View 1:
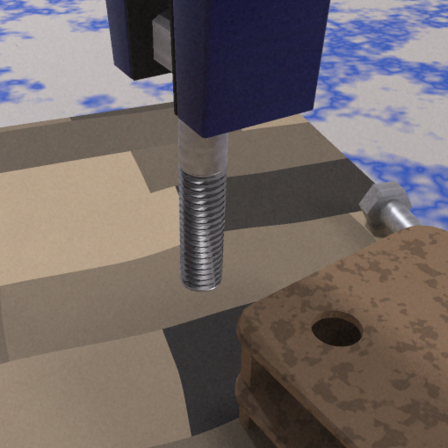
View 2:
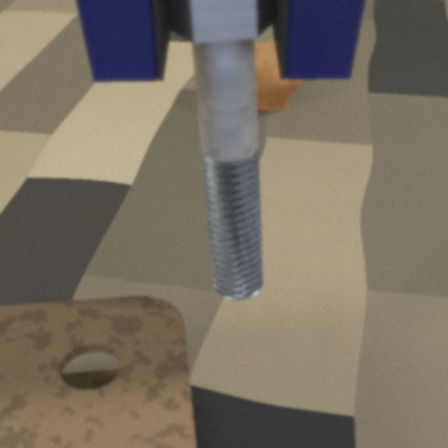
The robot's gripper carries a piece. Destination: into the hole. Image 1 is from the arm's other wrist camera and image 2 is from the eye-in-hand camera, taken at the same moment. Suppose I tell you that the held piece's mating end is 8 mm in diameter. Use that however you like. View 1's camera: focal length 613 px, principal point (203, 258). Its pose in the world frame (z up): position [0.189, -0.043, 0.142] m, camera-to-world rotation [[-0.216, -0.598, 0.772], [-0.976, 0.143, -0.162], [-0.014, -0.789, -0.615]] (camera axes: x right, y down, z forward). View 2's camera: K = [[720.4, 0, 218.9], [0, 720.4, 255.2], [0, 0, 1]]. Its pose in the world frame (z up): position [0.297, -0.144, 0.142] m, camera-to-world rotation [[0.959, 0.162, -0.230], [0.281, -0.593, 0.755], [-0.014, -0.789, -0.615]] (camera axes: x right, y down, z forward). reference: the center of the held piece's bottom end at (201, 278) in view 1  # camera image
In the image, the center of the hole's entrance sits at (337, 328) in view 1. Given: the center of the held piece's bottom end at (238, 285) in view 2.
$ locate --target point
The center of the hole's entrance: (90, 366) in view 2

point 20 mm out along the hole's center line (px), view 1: (352, 234)
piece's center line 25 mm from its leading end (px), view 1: (203, 163)
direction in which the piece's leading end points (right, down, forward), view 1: [-0.02, 0.76, 0.65]
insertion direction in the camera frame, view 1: [0.01, 0.79, 0.61]
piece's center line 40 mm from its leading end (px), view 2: (223, 38)
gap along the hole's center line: 1.9 mm
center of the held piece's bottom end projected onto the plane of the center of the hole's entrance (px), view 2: (238, 294)
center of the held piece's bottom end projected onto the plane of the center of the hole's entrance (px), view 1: (201, 286)
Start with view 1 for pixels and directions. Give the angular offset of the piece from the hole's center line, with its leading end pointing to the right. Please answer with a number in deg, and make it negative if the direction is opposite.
-2
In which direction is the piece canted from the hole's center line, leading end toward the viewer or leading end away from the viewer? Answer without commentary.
away
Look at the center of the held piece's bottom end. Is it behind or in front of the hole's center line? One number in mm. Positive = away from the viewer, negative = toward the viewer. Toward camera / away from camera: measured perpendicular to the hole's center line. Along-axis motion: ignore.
8.4
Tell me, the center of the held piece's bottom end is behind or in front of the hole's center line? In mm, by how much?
behind, 8.4 mm
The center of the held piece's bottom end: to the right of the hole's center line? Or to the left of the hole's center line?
left
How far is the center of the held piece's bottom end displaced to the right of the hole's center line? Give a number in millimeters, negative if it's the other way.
-24.8
